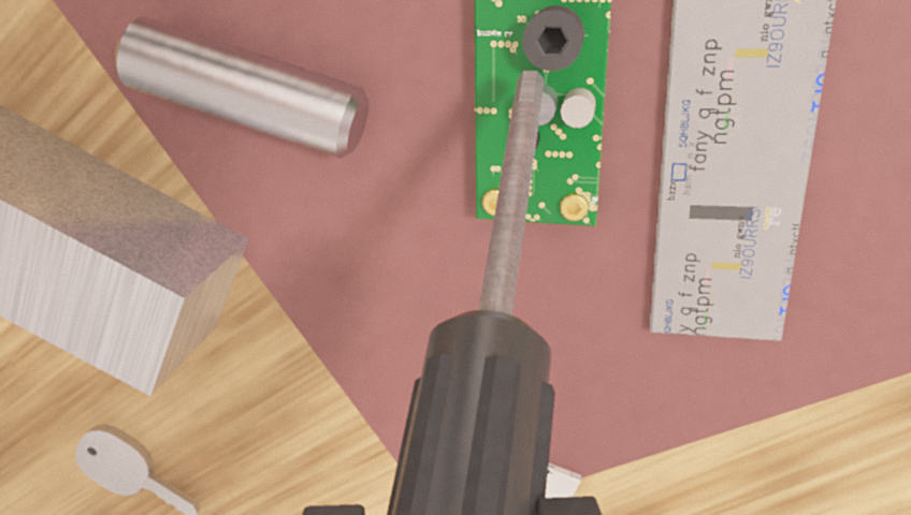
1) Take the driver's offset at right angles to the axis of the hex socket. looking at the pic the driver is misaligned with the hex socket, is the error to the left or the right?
to the left
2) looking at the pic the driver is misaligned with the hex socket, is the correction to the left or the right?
to the right
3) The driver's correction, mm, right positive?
3.7 mm
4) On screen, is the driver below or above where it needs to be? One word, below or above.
below
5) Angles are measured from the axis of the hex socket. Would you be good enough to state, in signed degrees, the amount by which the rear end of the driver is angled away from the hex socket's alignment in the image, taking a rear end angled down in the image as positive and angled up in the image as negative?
+28.1°
